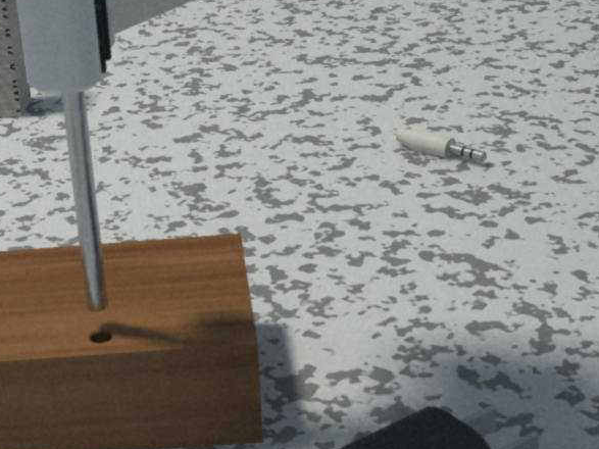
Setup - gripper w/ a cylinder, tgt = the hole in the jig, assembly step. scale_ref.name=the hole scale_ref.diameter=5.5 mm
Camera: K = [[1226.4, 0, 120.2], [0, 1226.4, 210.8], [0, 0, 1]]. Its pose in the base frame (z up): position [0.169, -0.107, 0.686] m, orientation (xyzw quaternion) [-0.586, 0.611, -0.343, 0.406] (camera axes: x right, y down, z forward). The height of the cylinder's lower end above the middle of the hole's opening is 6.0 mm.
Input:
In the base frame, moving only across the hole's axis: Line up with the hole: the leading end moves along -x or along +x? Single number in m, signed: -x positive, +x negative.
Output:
0.004
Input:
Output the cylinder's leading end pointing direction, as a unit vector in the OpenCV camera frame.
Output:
[0.09, 0.87, 0.48]
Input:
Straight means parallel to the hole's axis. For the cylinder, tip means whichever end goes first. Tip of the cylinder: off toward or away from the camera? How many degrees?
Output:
Away, 3°
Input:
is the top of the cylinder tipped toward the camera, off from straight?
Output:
yes
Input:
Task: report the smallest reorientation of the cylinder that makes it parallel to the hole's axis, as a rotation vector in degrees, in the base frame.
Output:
[0, 3, 0]
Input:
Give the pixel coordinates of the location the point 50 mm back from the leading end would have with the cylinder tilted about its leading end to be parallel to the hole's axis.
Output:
(75, 116)
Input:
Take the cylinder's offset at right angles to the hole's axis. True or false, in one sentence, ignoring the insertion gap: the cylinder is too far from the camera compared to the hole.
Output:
True, it is too far from the camera.
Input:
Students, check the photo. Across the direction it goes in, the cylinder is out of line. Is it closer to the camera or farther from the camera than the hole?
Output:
Farther
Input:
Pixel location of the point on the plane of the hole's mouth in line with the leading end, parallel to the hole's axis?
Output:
(99, 326)
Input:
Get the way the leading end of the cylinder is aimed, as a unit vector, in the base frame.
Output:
[0.05, 0.01, -1.00]
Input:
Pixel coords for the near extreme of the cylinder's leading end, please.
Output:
(98, 311)
